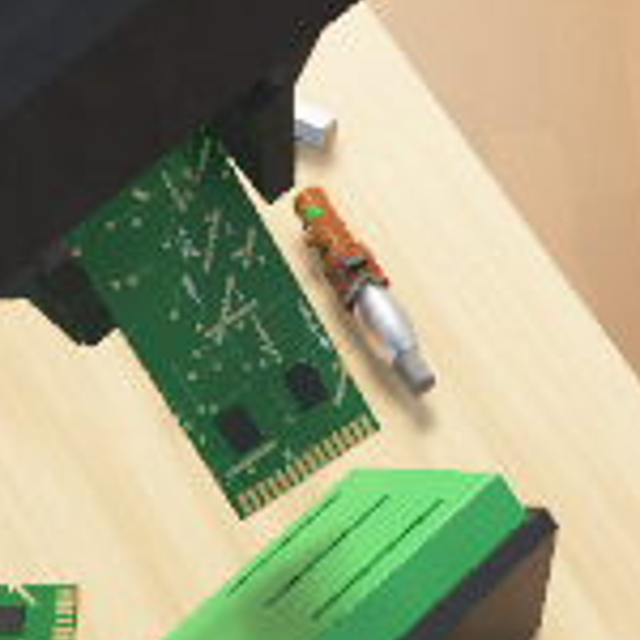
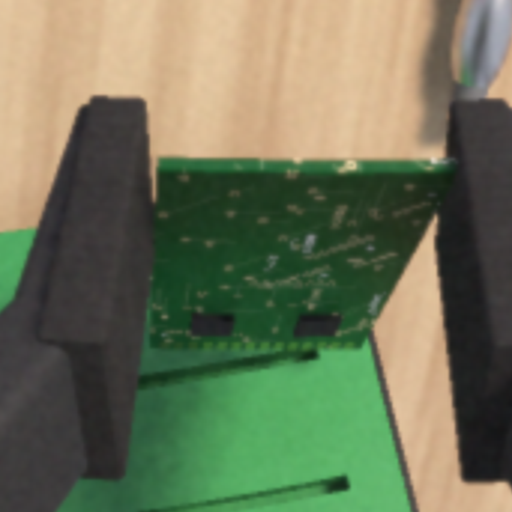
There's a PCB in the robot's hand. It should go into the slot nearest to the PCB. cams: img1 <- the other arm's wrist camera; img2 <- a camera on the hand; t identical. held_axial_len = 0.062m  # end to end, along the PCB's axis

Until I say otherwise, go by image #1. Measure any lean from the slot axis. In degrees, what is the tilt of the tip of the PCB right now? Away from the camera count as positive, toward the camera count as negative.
-2°
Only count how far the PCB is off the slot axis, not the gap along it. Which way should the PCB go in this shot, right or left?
It should go left.
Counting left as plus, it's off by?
-5.7 mm
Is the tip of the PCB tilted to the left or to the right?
The tip is tilted to the left.
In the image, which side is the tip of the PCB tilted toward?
Left
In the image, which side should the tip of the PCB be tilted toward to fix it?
Right
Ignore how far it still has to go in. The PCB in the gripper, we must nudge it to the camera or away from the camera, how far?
To the camera, 1.1 mm.
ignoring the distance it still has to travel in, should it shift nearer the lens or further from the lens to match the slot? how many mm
nearer the lens, 1.1 mm
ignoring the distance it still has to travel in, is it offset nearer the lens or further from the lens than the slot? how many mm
further from the lens, 1.1 mm
